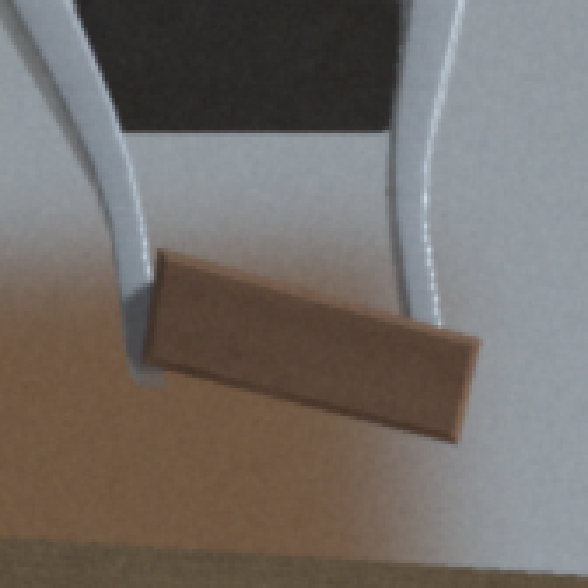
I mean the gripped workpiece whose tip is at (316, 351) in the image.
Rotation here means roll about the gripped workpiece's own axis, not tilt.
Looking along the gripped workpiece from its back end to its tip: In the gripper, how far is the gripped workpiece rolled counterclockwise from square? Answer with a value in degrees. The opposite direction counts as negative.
17
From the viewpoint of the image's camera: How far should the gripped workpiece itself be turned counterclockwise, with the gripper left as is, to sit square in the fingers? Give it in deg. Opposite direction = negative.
17
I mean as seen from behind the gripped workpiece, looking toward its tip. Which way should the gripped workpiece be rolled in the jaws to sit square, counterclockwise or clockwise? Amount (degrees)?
17° clockwise
